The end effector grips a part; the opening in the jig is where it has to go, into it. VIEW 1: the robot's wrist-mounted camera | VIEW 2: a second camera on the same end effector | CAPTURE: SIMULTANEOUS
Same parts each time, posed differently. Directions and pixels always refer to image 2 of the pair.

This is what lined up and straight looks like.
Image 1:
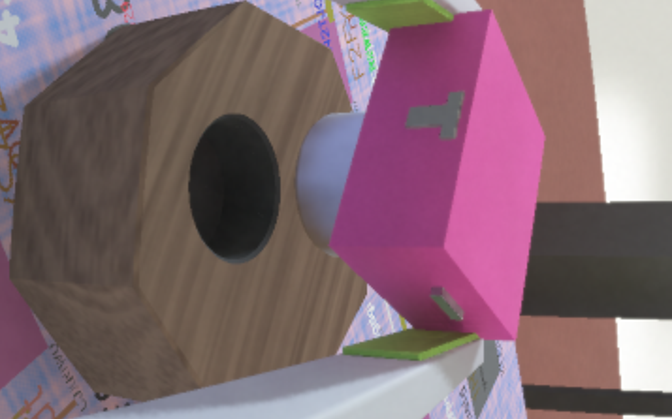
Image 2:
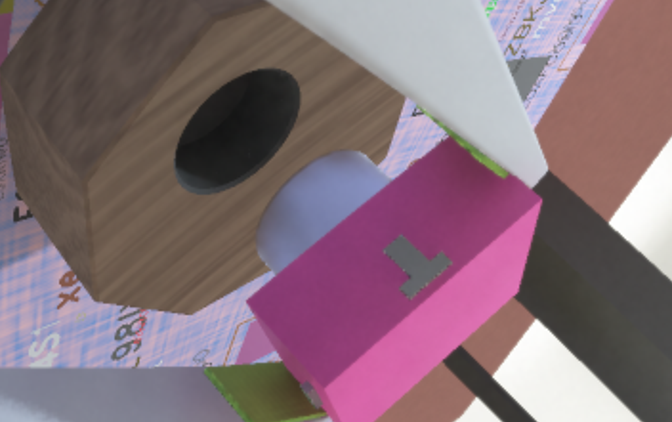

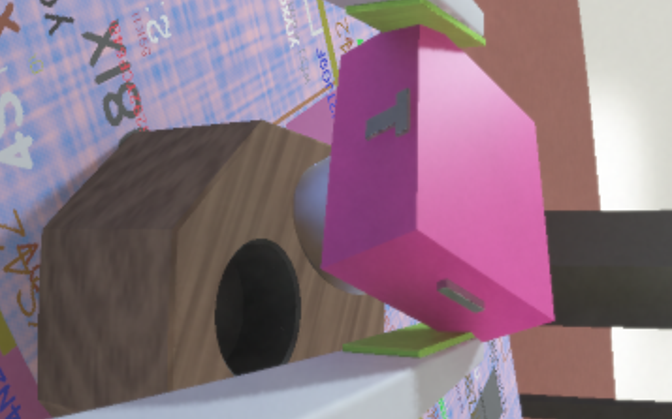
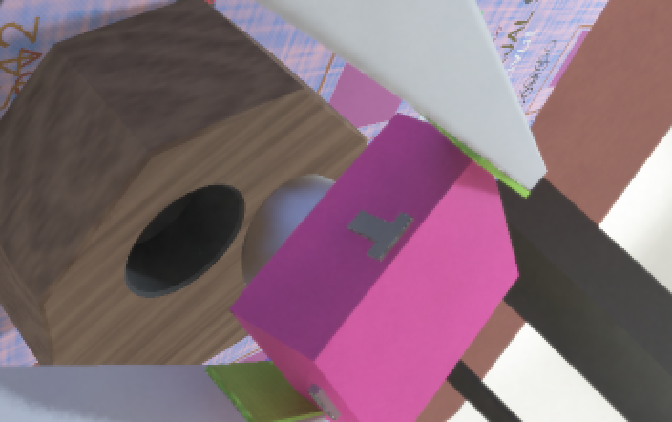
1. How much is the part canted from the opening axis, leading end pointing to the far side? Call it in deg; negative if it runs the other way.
16
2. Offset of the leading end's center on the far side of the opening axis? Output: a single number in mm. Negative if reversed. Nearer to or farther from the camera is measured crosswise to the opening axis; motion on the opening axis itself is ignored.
-7.8
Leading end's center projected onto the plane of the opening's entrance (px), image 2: [231, 177]

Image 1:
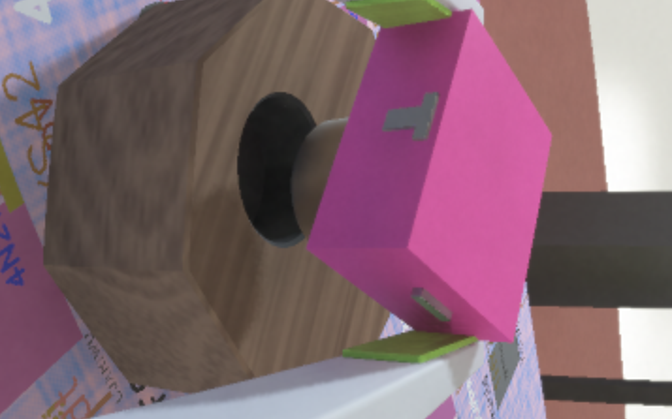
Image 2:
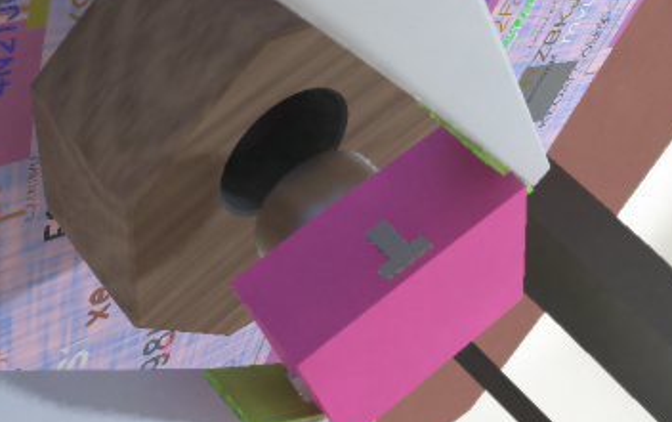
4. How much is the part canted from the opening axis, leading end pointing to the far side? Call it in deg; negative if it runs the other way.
8
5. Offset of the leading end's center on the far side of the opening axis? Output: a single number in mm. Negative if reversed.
3.6
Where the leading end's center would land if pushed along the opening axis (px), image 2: [279, 173]

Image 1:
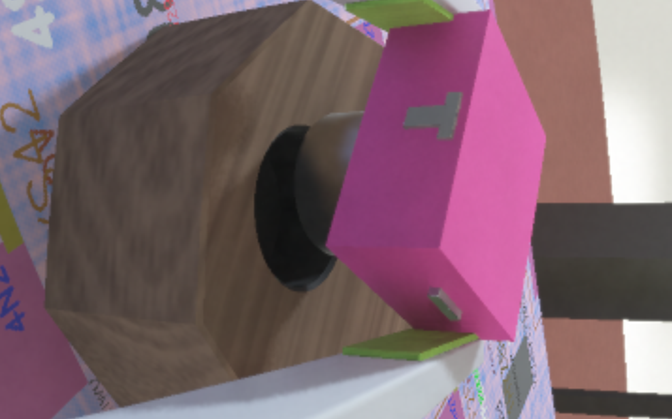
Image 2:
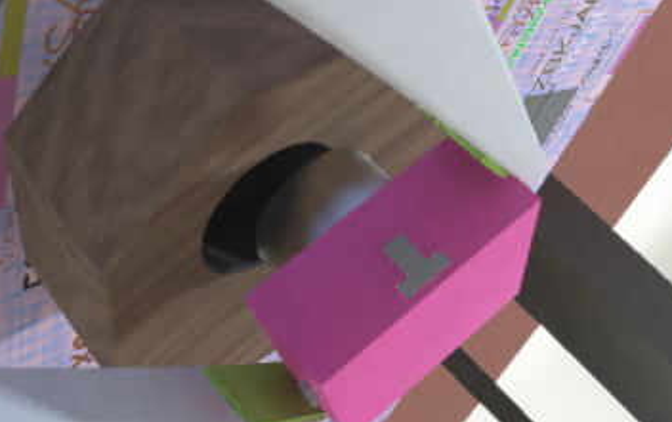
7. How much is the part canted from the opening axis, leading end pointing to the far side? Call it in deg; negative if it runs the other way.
0
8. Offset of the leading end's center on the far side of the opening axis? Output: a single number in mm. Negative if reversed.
5.4
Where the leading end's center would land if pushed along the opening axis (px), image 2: [303, 196]

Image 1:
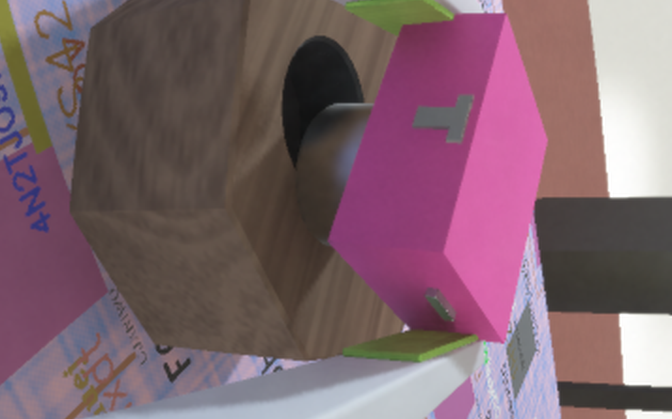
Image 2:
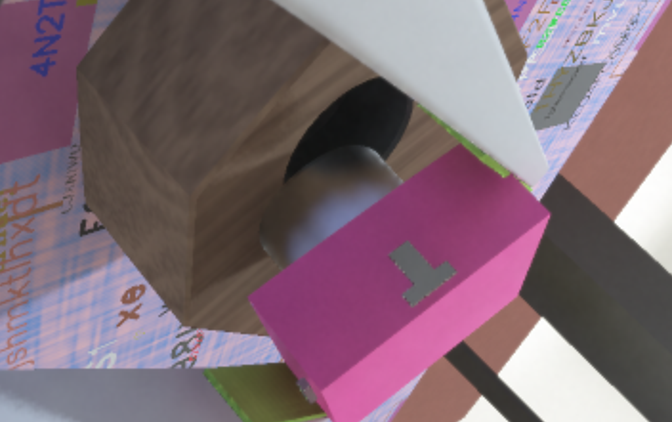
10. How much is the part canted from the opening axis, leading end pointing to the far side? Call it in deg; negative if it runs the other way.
-2
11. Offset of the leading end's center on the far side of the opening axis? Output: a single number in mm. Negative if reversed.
2.6
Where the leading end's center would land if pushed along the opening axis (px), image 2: [312, 193]
